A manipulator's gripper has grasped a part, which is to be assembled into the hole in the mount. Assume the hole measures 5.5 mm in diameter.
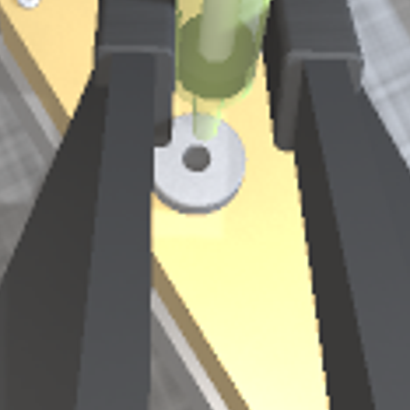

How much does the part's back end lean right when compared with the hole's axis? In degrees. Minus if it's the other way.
-1

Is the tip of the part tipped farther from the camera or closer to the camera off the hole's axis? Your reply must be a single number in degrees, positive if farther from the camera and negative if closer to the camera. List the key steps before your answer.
Tip at (204, 129)
30 mm back along its center line: (216, 43)
If it were straight, that would be at (216, 55)
The difference has a component of 12.4 px farther from the camera
At about 6.36 px/mm, that's 12.4 / 6.36 = 1.9 mm
Its back end leans asin(1.9 / 30) = 4° that way, so its tip points closer to the camera
So: -4

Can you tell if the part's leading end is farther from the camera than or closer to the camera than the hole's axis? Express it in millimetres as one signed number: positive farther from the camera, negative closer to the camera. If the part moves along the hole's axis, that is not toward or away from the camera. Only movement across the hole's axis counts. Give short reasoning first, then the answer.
Tip at (204, 129), hole at (196, 158)
Gap along the axis ≈ 29.0 mm
Pushed straight in, it lands at (195, 183)
Its miss has a component of 25.4 px closer to the camera
Scale that way ≈ 5.01 px/mm
Offset = 25.4 / 5.01 = 5.1 mm
So: -5.1

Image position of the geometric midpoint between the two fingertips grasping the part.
(218, 1)

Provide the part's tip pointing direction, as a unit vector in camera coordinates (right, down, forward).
[-0.05, 0.44, 0.90]

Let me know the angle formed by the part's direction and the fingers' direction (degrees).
59°
